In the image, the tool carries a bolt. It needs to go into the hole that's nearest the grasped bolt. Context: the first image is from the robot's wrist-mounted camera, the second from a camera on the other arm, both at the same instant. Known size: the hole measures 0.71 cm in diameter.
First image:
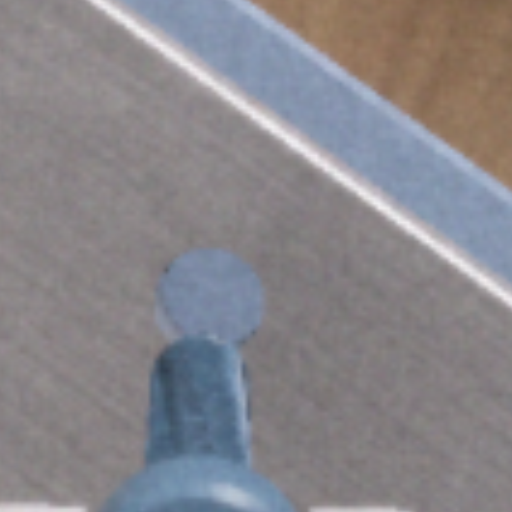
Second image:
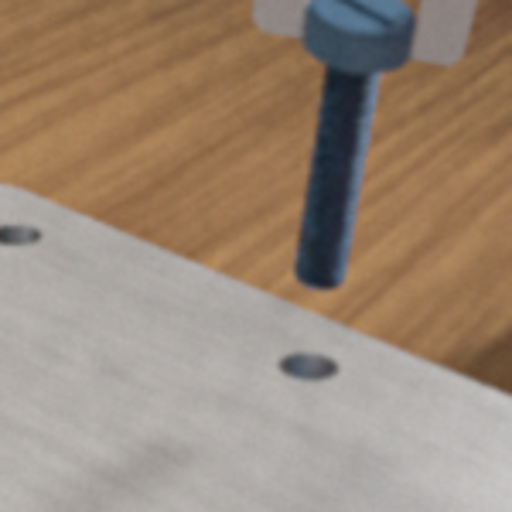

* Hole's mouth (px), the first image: (208, 303)
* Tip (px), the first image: (199, 378)
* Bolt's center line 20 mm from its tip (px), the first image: (197, 498)
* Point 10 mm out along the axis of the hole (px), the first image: (193, 323)
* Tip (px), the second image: (318, 276)
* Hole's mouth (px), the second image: (308, 366)
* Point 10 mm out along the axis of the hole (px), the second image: (313, 288)
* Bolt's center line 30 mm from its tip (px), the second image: (357, 37)
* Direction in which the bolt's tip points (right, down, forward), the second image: [-0.14, 0.80, 0.59]
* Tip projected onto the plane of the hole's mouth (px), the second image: (312, 378)
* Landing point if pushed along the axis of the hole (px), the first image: (219, 348)
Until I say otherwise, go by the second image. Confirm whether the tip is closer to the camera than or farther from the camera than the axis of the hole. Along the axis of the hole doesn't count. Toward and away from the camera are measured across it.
Closer
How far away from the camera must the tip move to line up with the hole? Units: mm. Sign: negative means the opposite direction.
+3.0
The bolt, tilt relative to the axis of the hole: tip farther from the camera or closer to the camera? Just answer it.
Farther
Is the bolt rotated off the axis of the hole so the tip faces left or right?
Left
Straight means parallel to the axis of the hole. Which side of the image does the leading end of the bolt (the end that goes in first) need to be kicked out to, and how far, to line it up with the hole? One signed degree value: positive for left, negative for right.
-5°
